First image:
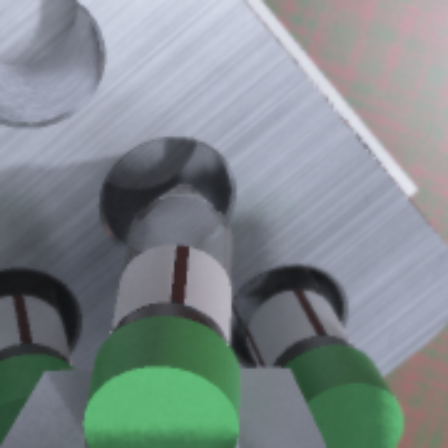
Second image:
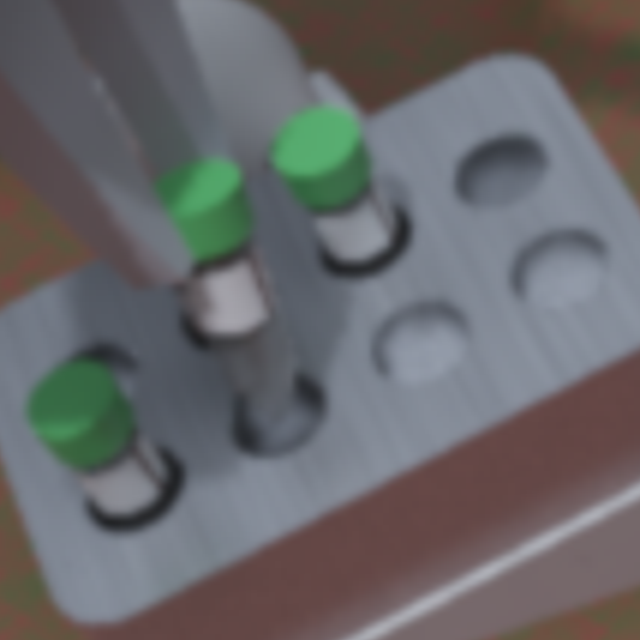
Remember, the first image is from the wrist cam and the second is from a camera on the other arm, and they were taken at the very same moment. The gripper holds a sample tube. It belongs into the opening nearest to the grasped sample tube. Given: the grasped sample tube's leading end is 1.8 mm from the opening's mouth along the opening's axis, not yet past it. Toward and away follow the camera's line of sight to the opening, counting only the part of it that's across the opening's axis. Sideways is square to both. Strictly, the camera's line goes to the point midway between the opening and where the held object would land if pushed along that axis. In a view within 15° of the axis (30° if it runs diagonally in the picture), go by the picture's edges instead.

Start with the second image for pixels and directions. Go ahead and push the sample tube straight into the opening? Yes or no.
No. Tilt the sample tube's rear end 8.6° left and 12.7° towards the camera, pivoting on its tip. Move the sample tube 2 mm away from the camera. Then push it straight in.
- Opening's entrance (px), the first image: (168, 200)
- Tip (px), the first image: (185, 194)
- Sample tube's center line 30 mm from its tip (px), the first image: (167, 368)
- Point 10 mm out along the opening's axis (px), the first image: (188, 245)
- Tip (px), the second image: (279, 416)
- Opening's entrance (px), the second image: (277, 414)
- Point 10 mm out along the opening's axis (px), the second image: (251, 371)
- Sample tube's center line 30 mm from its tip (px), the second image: (211, 238)
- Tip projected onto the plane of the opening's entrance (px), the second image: (283, 423)
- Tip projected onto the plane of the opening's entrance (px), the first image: (181, 186)
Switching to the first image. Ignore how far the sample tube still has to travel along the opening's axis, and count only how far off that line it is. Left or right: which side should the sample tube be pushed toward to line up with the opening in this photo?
left
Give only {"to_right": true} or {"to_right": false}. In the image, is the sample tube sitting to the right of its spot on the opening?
{"to_right": true}
